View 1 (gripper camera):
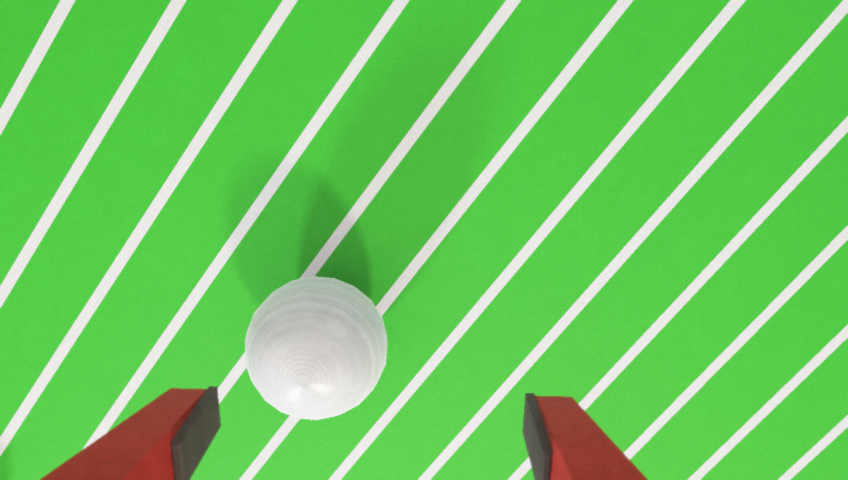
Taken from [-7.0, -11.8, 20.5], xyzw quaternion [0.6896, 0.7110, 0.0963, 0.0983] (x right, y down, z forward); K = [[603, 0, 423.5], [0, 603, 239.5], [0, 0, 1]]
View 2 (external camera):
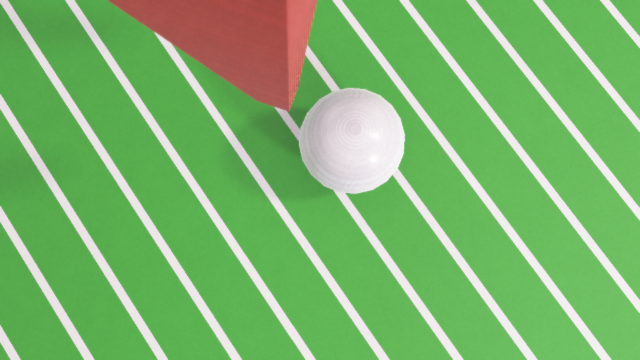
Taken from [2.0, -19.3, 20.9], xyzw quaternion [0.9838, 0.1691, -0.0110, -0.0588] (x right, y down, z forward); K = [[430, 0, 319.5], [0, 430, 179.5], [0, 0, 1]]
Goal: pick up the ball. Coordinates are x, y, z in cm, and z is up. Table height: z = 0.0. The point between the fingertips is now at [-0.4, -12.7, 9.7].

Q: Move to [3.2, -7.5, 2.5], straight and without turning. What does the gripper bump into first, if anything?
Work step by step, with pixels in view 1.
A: Path of the gripper's tip: [371, 409] to [545, 389]
Height above the table: 9.7 cm to 2.5 cm
Nothing is in the way.
Answer: Nothing

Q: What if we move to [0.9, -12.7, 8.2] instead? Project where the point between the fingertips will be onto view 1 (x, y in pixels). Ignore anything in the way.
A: [377, 423]

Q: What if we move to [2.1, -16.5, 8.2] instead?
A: [217, 460]
